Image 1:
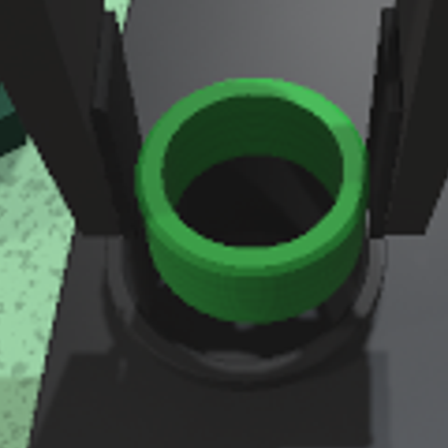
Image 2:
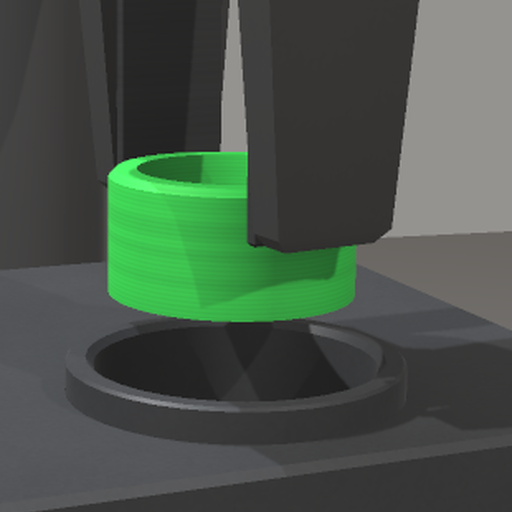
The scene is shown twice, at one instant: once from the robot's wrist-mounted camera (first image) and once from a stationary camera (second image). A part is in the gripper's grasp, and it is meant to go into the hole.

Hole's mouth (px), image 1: [244, 248]
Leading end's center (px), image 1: [255, 224]
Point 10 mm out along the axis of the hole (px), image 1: [242, 216]
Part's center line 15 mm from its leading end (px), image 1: [252, 170]
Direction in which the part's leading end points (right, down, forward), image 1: [0.00, 0.32, 0.95]
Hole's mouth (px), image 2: [235, 355]
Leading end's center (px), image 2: [230, 290]
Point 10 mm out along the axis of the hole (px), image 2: [236, 278]
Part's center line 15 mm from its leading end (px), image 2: [232, 174]
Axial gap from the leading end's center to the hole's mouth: 8.0 mm
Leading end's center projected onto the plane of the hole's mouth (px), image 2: [230, 351]
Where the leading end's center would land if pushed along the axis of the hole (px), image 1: [256, 250]
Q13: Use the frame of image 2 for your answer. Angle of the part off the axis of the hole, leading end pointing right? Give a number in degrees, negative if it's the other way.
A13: 0
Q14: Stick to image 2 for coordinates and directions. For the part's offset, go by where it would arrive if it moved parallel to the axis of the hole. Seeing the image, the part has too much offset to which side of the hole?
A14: The left
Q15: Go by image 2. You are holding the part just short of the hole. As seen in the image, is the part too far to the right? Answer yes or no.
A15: No
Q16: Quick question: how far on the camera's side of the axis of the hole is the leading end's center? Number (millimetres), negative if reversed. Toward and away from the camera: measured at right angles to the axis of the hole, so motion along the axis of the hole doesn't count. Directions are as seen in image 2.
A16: -1.7
